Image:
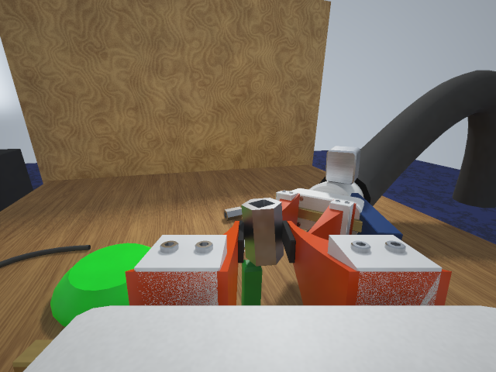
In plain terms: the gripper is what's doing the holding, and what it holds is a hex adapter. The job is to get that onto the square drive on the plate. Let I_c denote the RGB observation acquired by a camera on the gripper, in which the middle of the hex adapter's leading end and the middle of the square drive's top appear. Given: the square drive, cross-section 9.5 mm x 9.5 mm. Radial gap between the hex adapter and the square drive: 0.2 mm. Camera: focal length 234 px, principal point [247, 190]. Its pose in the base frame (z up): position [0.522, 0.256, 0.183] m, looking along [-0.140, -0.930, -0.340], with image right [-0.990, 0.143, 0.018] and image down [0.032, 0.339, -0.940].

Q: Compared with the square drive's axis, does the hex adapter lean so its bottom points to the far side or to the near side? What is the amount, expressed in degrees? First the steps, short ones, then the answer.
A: Bottom at [264, 256]
20 mm back along its center line: [262, 220]
If it were straight, that would be at [266, 222]
The difference has a component of 1.6 px to the far side
At about 0.94 px/mm, that's 1.6 / 0.94 = 1.7 mm
Its tail end leans asin(1.7 / 20) = 5° that way, so its bottom points to the near side
=> Near side, 5 deg
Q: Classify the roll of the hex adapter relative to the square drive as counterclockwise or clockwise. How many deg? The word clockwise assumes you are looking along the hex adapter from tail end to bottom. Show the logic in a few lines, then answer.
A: Across its bottom, its midline runs from [250, 262] to [277, 251]
Matched to the square drive, that would run from [248, 259] to [280, 254]
So it's rolled about 22° counterclockwise
=> Counterclockwise, 22 deg
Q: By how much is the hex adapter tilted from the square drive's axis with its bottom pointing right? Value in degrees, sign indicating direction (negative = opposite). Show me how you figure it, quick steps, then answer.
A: Bottom at [264, 256]
20 mm back along its center line: [262, 220]
If it were straight, that would be at [266, 222]
The difference has a component of 4.0 px left
At about 2.03 px/mm, that's 4.0 / 2.03 = 2.0 mm
Its tail end leans asin(2.0 / 20) = 6° that way, so its bottom points right
=> 6
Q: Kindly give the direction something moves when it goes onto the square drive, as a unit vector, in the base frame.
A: [0.00, 0.00, -1.00]
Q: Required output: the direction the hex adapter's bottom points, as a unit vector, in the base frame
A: [-0.08, 0.10, -0.99]
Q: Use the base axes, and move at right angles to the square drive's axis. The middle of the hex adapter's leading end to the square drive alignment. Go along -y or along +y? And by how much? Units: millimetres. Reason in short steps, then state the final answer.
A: Move right ≈ -6.5 mm, along [-0.98, 0.21, 0.00]
Move to the far side ≈ -0.9 mm, along [-0.21, -0.98, 0.00]
y: -6.5 × 0.21 + -0.9 × -0.98 = -0.5 mm
=> -y, 0.5 mm
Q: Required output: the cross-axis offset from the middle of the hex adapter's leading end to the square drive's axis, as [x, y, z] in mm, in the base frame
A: [6.6, -0.5, 0.0]
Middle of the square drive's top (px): [252, 263]
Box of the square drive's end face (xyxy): [243, 258, 260, 268]
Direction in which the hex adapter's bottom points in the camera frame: [0.07, 0.96, 0.25]
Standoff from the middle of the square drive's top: 3.8 mm
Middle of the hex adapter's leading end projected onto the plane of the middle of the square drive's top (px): [264, 262]
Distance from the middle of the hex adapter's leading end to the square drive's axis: 6.6 mm
